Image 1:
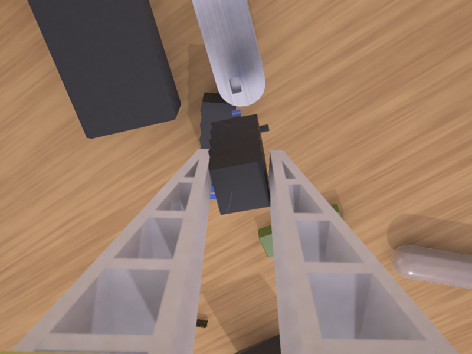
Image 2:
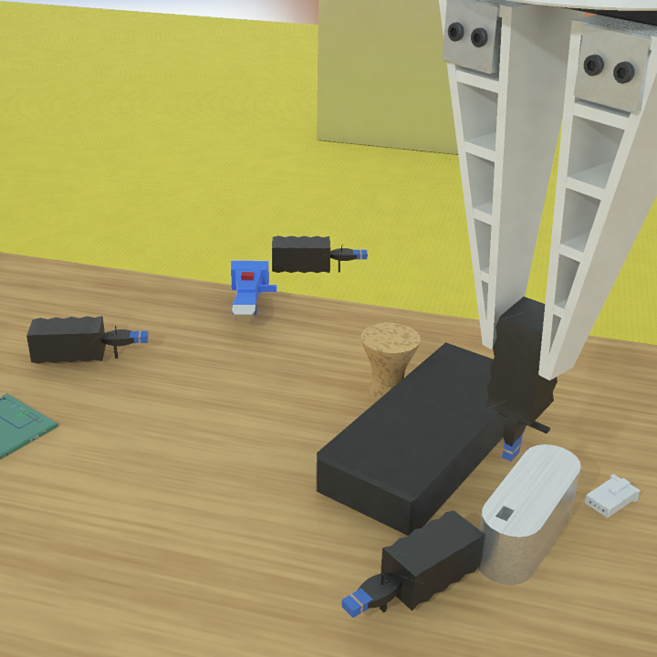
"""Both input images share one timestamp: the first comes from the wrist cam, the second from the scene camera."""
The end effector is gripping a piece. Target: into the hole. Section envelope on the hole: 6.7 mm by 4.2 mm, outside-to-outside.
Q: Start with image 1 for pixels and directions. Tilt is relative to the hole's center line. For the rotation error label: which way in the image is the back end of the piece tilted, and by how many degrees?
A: Right, 2°
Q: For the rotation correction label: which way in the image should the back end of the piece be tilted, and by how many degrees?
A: Left, 2°
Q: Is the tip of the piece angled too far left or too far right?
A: Too far left
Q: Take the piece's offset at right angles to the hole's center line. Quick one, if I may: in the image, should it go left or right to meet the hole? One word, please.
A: left
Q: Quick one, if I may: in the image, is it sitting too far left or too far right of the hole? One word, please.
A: right
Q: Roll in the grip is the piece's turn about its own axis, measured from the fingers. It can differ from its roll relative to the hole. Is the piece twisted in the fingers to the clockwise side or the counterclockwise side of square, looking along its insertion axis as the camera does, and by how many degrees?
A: the counterclockwise side, 12 degrees
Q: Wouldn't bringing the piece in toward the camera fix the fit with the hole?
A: Yes
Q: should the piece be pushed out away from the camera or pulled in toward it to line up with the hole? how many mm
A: pulled in toward the camera, 4 mm
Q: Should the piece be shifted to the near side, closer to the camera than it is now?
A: Yes
